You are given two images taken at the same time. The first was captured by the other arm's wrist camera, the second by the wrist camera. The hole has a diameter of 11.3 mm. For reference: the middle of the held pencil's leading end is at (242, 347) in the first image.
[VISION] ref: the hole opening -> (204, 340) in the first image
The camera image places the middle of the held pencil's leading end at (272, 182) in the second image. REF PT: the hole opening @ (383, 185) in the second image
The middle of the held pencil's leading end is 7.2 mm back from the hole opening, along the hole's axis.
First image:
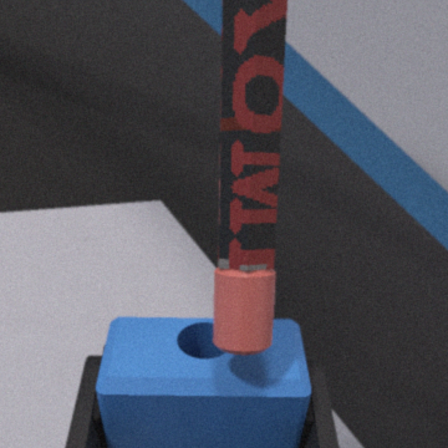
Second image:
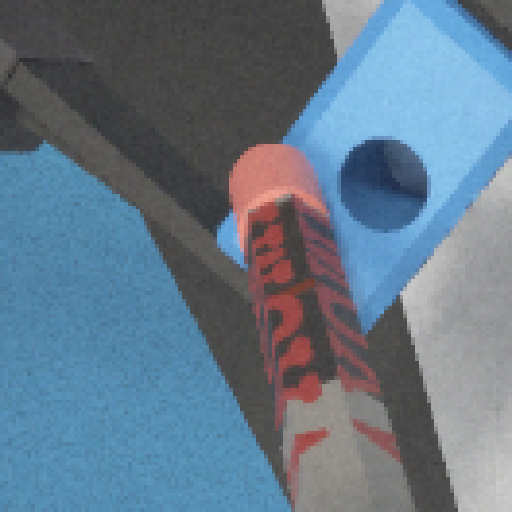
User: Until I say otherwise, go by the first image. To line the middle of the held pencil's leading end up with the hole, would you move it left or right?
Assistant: left

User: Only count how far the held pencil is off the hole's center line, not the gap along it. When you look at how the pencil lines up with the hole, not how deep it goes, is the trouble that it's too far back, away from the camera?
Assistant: No

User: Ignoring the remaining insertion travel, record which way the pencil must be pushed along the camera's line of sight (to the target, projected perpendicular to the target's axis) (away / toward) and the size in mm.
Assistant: Away, 9.7 mm

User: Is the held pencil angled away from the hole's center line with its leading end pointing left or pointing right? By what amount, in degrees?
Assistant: 1.4 deg right

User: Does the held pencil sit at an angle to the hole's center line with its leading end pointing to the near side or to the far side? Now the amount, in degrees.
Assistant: 24.6 deg to the near side

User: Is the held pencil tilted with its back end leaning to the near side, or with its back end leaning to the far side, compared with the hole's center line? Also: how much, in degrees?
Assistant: 24.6 deg to the far side
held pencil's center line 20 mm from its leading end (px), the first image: (246, 233)
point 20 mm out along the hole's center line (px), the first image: (205, 255)
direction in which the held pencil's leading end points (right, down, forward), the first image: [-0.01, 0.94, 0.33]
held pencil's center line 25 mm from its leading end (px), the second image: (296, 278)
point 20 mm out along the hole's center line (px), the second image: (349, 212)
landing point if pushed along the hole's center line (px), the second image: (287, 173)
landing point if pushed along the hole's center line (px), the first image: (239, 375)

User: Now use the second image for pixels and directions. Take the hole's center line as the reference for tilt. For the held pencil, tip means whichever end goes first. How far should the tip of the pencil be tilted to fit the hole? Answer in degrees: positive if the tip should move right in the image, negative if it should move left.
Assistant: +19.1°
